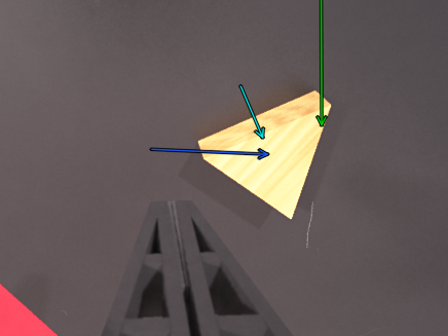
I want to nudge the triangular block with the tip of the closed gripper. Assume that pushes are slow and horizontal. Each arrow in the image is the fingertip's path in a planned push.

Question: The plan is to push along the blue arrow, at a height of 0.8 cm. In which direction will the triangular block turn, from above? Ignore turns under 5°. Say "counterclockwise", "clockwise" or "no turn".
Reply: no turn
